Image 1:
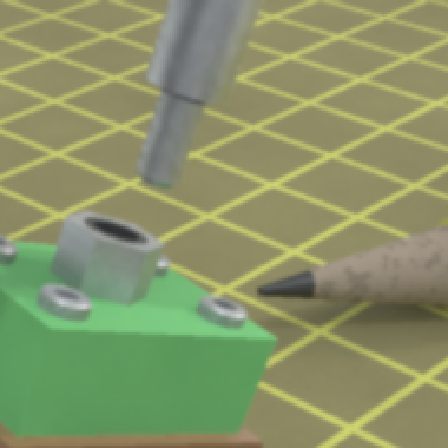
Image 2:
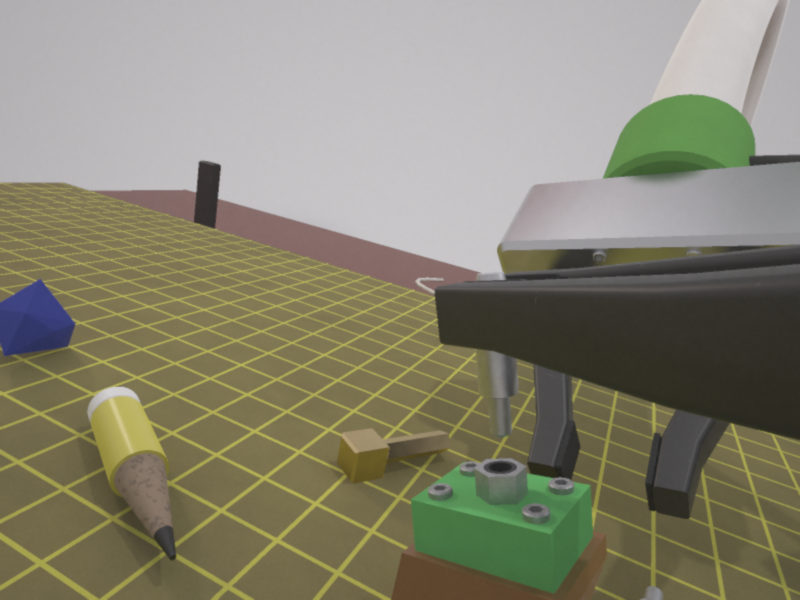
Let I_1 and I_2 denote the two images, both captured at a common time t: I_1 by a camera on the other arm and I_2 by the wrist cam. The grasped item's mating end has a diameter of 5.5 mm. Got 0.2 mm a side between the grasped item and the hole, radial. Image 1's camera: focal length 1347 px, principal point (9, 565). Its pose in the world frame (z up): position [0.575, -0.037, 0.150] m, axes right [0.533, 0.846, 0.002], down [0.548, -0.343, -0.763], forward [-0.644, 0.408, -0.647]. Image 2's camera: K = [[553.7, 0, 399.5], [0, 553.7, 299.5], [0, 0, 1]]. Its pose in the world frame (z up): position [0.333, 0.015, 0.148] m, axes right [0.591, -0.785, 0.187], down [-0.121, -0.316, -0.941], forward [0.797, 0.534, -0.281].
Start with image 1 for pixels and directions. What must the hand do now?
Move the grasped item 3 mm to the left and 2 mm away from the viewer. Then push it straight in.

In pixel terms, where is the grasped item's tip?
(155, 182)

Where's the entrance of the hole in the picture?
(115, 230)

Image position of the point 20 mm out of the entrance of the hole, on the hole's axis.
(171, 65)

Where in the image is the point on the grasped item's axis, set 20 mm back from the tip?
(213, 8)

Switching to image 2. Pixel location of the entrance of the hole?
(500, 467)

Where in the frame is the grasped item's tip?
(501, 434)

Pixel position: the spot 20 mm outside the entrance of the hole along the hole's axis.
(494, 389)

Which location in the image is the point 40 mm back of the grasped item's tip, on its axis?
(490, 278)

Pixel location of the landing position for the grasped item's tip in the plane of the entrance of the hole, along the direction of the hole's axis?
(503, 462)

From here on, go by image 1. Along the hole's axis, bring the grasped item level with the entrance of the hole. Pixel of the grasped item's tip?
(134, 241)
